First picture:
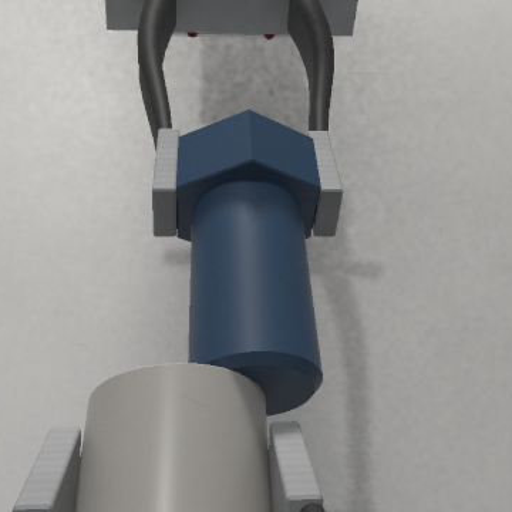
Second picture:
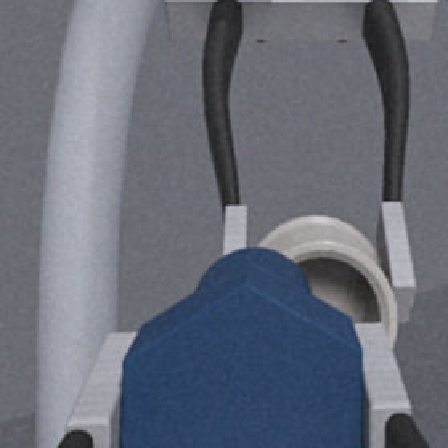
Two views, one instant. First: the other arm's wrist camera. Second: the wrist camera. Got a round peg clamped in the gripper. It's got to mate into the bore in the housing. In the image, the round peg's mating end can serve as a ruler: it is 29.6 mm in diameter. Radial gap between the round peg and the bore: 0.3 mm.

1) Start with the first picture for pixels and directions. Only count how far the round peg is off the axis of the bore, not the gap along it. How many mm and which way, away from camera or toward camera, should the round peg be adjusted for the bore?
3.3 mm away from the camera.
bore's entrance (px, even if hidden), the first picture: (178, 403)
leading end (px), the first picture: (255, 392)
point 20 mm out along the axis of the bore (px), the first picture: (181, 318)
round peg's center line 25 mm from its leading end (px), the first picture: (250, 289)
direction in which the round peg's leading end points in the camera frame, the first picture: [0.05, 0.66, -0.75]
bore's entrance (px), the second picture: (321, 323)
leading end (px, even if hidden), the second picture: (252, 308)
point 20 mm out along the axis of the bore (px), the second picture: (327, 351)
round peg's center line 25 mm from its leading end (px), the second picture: (250, 342)
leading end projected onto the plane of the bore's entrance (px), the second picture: (252, 308)
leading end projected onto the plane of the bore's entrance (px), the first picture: (256, 393)

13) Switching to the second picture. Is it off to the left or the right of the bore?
left

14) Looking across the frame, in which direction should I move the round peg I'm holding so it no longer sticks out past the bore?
To the right.
